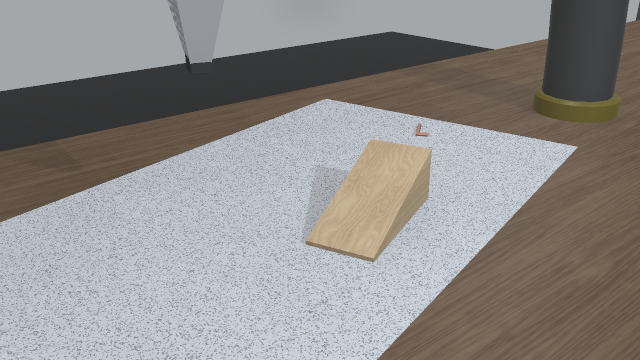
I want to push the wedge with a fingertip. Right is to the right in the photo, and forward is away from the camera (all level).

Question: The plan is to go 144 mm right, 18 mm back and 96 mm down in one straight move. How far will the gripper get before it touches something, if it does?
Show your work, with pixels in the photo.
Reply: Path of the gripper's tip: (199, 71) to (435, 226)
Height above the table: 115 mm to 18 mm
Nothing is in the way.
Answer: All the way
